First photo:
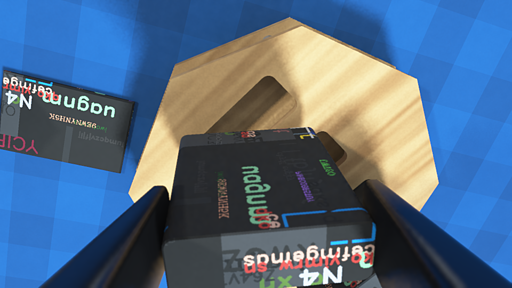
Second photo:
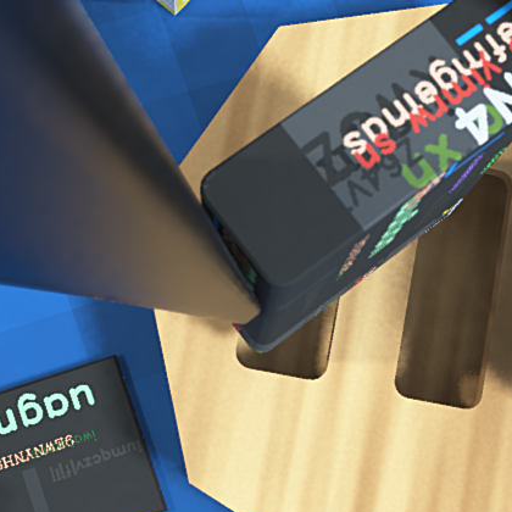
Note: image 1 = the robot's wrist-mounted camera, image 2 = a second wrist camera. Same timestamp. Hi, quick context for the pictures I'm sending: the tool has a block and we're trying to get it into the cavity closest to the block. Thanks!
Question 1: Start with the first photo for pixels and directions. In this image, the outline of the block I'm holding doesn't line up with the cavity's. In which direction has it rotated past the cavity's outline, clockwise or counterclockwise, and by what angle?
Clockwise, 42°.

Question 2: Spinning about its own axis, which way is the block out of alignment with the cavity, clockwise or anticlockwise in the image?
It's out clockwise.

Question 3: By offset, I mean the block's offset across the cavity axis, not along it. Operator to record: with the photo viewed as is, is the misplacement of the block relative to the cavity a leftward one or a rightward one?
Rightward

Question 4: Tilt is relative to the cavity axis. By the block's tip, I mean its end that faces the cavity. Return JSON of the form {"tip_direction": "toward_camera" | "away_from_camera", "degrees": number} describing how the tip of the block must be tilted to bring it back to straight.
{"tip_direction": "toward_camera", "degrees": 2}

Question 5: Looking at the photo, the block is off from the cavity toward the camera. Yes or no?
No

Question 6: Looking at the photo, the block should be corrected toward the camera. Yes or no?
Yes
